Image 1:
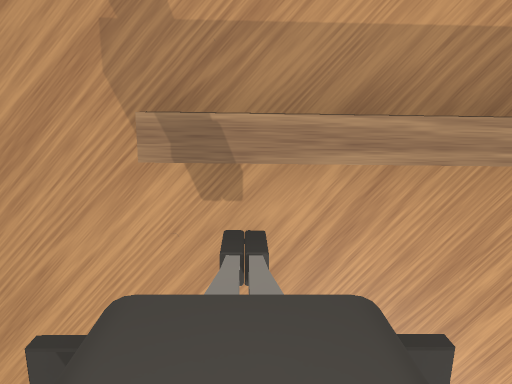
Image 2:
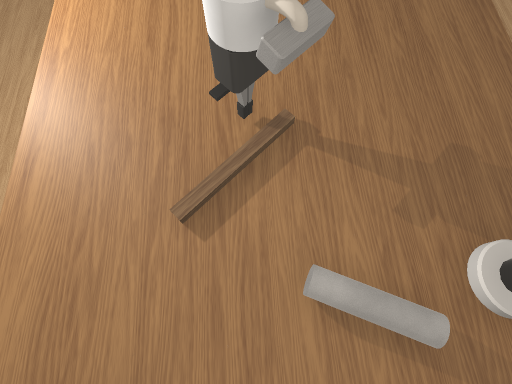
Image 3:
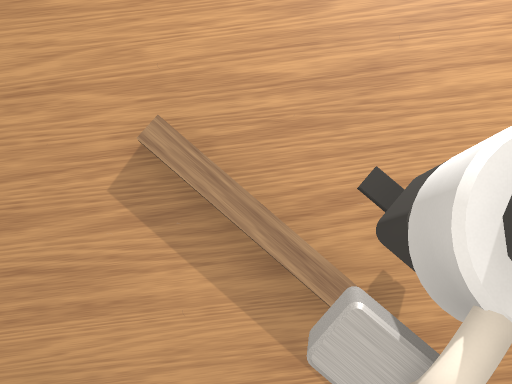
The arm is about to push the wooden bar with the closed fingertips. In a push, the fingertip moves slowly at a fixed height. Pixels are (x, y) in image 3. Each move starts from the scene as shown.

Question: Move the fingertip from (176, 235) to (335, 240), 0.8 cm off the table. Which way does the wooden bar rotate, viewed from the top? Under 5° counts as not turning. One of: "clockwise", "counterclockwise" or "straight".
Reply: straight

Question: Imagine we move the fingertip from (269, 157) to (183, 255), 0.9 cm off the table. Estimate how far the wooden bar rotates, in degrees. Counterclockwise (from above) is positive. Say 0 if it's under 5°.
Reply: 32

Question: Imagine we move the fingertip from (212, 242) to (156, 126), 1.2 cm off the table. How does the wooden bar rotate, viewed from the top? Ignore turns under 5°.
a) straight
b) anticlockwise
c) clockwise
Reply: c

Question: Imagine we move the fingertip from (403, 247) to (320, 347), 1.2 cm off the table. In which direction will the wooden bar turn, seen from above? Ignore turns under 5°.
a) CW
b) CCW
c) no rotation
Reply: a

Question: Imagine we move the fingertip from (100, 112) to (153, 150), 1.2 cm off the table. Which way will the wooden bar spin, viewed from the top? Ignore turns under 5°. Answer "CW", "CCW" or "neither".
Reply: neither
